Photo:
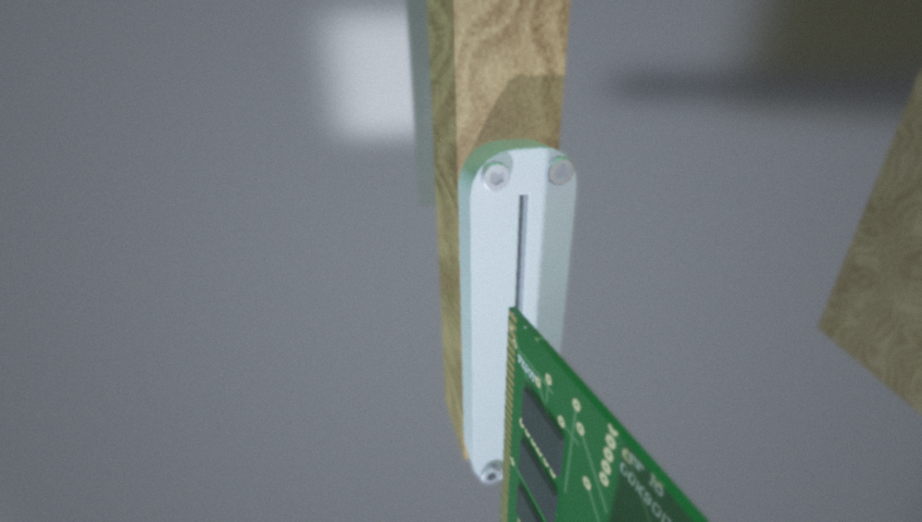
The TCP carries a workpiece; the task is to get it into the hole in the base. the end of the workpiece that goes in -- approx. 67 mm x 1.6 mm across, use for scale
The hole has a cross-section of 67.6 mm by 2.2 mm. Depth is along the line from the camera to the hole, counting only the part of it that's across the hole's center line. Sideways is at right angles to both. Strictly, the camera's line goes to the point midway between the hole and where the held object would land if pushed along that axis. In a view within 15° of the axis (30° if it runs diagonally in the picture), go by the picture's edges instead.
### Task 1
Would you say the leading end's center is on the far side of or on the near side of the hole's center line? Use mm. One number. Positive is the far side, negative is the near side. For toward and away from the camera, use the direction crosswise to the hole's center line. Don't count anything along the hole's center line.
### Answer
10

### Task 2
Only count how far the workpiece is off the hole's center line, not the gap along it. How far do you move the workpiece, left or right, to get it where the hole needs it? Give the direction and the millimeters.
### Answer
16 mm right

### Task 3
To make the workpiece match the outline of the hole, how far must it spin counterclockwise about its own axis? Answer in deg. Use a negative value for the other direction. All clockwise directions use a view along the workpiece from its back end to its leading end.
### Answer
0

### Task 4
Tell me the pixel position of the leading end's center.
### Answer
(506, 427)

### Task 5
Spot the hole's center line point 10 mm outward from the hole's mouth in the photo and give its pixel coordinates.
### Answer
(534, 338)

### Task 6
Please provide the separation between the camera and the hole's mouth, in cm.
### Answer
11.8 cm

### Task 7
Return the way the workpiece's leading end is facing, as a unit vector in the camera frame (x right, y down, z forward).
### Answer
[-0.34, -0.40, 0.85]

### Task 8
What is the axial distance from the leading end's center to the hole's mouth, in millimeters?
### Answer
20 mm

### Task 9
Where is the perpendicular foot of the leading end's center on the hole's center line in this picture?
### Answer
(553, 365)

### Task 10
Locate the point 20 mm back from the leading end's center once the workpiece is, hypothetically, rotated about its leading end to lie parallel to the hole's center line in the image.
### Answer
(541, 503)
